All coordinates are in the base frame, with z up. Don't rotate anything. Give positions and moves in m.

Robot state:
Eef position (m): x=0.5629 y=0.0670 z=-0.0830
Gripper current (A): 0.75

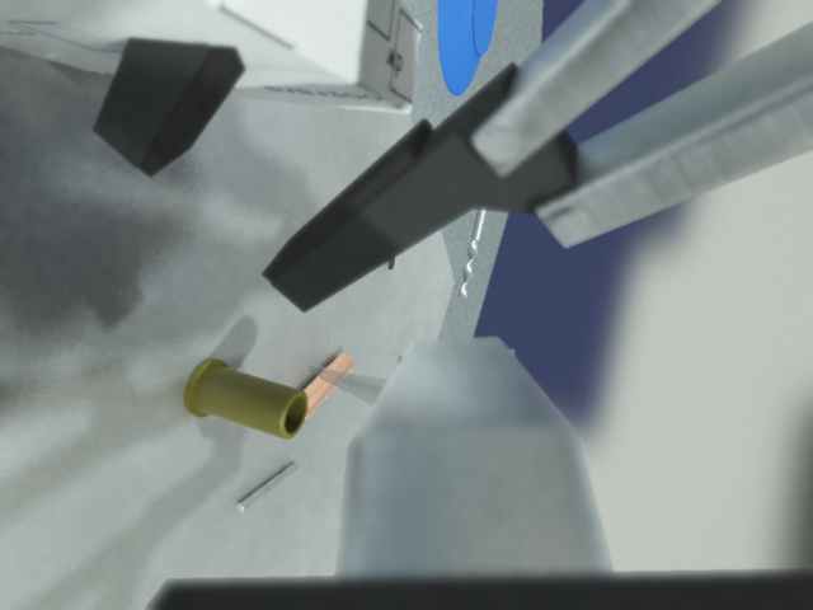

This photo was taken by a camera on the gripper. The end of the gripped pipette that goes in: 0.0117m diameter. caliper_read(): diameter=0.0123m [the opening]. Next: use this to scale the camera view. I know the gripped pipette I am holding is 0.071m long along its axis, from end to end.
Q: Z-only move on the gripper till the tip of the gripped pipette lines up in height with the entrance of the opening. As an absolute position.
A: x=0.5629 y=0.0670 z=-0.0857
